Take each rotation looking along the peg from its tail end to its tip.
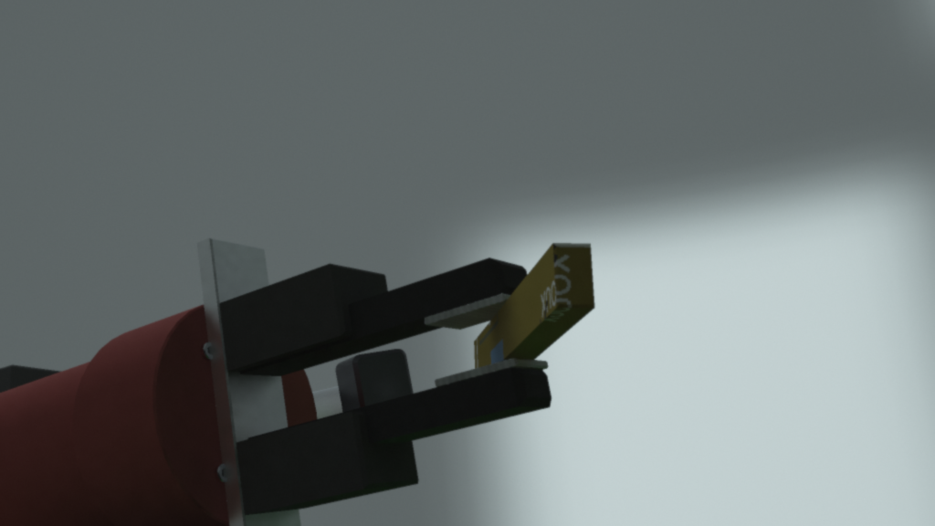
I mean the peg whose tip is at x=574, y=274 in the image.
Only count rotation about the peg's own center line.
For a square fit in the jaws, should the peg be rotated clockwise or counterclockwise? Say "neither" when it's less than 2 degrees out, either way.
Clockwise
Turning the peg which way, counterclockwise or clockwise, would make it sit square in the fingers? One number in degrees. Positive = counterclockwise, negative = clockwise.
-8
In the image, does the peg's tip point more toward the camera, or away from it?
Toward
